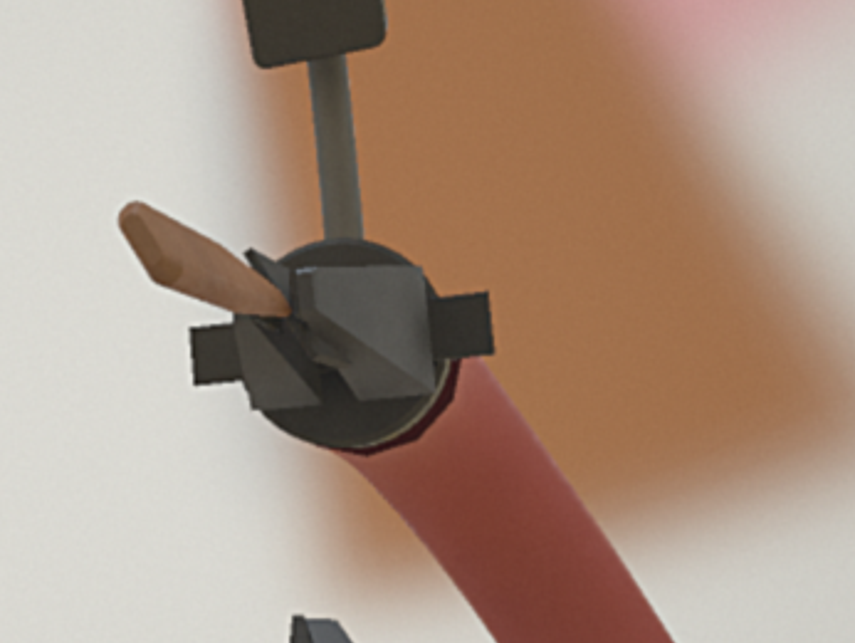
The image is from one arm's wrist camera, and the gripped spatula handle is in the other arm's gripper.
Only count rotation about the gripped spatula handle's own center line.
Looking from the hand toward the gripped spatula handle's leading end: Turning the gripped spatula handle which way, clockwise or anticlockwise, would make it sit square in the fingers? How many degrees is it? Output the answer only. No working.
27° anticlockwise
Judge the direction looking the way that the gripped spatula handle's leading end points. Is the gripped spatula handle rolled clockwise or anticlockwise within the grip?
clockwise
